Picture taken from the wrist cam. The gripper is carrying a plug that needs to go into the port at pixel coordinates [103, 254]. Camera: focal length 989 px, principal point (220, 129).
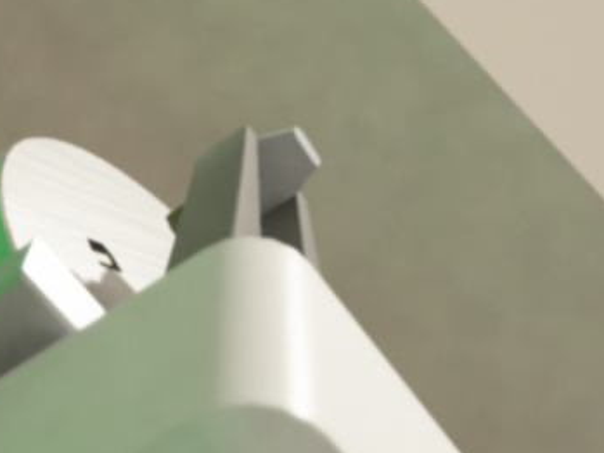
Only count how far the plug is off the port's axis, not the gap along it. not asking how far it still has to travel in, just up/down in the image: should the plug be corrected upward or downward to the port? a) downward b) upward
b
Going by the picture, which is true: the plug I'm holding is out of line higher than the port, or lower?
lower
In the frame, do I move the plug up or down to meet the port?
up
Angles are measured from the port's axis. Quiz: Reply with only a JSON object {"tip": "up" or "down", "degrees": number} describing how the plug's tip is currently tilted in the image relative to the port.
{"tip": "up", "degrees": 8}
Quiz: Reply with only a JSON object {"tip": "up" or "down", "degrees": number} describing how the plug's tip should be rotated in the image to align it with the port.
{"tip": "down", "degrees": 8}
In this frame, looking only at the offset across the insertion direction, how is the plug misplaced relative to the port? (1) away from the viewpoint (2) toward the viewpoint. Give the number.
1
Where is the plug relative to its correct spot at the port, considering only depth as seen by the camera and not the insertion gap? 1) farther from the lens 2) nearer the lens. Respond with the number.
1
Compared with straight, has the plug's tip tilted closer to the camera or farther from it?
Farther from the camera.
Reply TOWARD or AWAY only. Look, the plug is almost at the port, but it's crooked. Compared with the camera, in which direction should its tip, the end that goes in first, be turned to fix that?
TOWARD
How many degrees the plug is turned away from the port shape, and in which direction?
29° counterclockwise
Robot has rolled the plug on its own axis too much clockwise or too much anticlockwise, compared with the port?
anticlockwise
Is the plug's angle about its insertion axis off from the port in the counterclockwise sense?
Yes.
